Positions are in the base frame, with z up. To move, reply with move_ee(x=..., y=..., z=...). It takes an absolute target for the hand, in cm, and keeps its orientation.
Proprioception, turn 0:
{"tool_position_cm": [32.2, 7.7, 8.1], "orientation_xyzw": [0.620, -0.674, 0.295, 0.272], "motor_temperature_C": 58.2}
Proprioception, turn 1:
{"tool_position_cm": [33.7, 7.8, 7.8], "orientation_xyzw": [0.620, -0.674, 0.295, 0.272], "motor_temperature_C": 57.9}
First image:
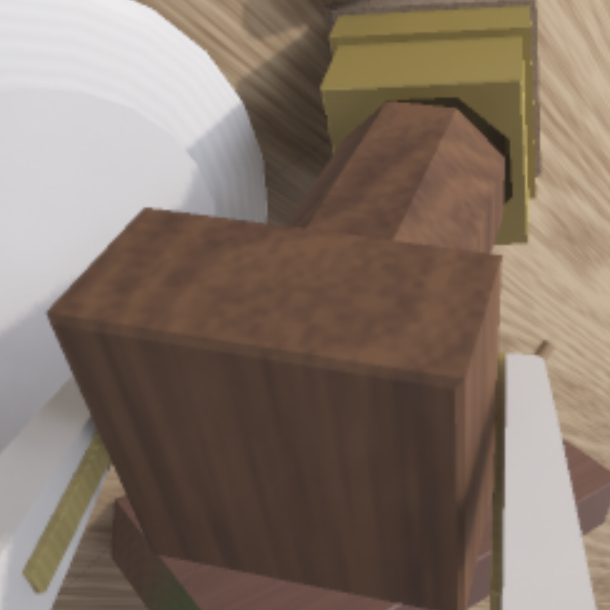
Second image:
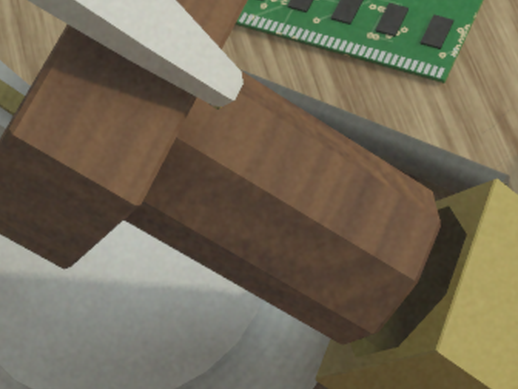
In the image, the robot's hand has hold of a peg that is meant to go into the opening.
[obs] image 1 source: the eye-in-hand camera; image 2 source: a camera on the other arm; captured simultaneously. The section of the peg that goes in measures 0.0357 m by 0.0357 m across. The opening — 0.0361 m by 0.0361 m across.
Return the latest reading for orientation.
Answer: [0.620, -0.674, 0.295, 0.272]

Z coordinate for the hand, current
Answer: 7.8
